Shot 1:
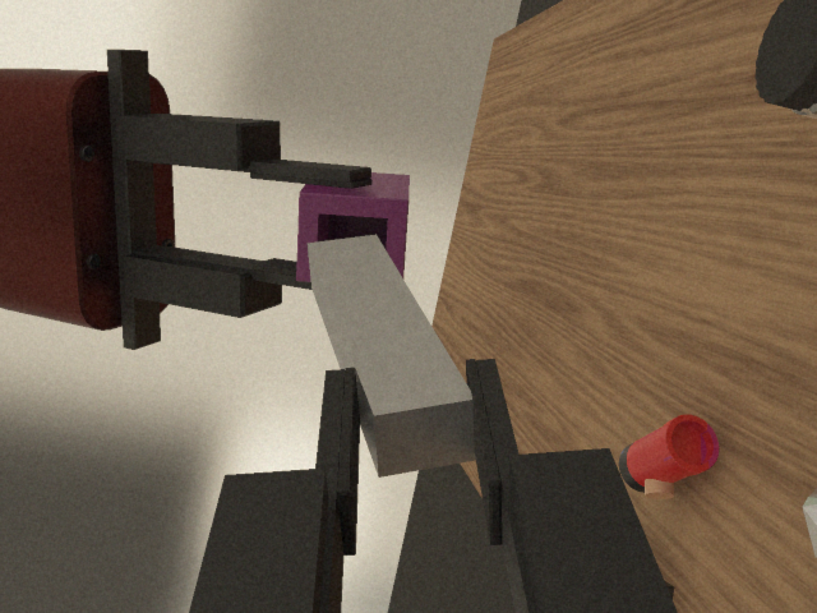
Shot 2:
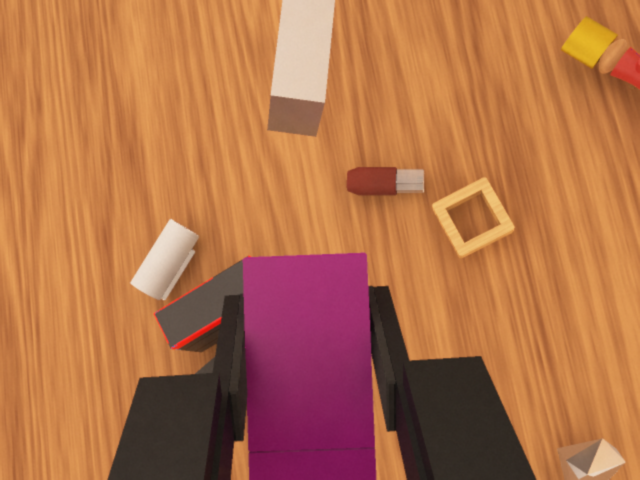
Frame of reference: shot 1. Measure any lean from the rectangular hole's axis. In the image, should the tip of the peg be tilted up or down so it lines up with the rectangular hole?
down
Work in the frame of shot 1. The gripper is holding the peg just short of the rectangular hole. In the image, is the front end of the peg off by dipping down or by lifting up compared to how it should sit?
up
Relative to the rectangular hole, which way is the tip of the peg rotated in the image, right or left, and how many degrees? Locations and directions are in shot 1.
Left, 13 degrees
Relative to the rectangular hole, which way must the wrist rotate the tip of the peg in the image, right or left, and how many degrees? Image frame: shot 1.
Right, 13 degrees
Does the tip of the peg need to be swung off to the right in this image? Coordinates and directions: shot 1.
Yes.
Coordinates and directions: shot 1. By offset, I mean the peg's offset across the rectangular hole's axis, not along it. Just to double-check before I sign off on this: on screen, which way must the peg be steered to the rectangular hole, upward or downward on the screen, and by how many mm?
Downward, 1.7 mm
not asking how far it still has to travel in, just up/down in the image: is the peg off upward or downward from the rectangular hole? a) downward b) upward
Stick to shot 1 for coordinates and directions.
b
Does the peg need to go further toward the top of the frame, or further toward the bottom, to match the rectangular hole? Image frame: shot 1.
Further toward the bottom
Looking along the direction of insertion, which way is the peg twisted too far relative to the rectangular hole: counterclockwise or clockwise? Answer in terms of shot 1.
counterclockwise
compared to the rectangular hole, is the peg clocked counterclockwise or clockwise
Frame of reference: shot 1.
counterclockwise
